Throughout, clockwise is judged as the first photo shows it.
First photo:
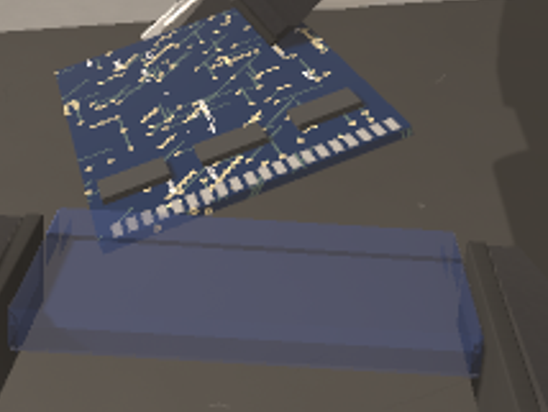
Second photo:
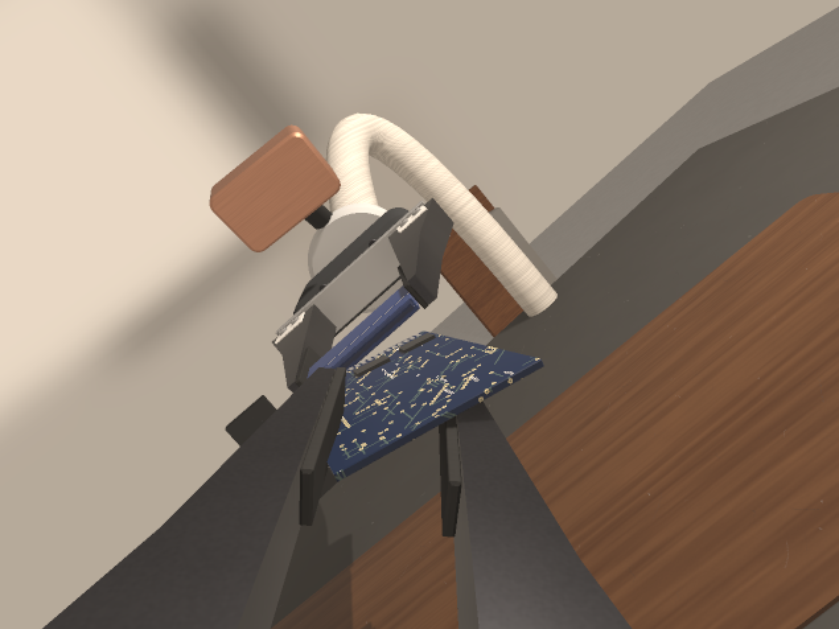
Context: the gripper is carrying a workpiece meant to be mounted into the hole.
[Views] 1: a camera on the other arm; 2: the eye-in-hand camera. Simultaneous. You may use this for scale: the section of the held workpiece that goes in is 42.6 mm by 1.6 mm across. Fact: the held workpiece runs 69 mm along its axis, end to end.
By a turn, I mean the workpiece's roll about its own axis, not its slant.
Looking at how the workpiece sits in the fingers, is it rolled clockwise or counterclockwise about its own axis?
clockwise
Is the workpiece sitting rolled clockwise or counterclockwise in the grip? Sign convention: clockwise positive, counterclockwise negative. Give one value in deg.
+30
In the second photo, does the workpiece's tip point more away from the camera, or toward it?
away
